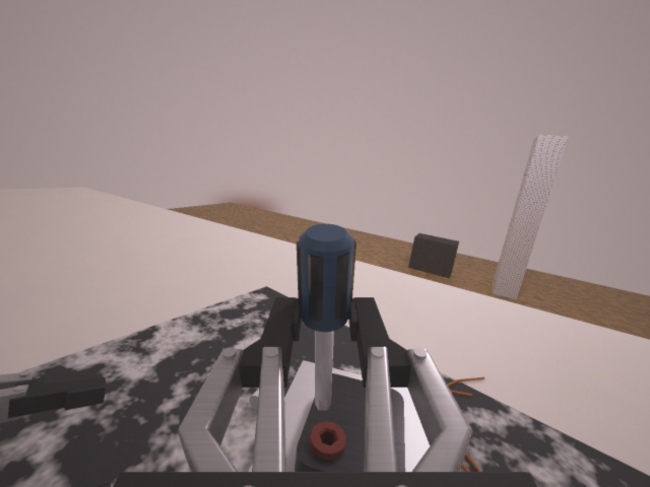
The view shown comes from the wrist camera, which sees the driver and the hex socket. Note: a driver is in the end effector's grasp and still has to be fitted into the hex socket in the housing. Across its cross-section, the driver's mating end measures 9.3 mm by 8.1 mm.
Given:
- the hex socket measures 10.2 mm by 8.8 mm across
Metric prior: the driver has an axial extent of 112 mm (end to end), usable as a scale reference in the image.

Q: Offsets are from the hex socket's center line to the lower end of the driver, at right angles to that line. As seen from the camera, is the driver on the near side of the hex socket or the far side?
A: far

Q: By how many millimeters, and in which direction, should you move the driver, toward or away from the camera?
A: 1.2 mm toward the camera

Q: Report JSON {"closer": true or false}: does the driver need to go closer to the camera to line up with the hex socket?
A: {"closer": true}

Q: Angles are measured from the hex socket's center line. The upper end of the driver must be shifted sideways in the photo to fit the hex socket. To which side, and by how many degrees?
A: Right, 4°

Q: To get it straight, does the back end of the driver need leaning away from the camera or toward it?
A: Away from the camera

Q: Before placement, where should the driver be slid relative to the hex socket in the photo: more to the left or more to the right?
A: It should be slid more to the right.

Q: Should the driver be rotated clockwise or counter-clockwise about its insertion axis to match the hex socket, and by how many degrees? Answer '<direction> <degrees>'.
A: clockwise 14

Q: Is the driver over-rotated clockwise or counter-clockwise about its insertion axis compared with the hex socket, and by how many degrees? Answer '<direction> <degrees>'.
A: counter-clockwise 14
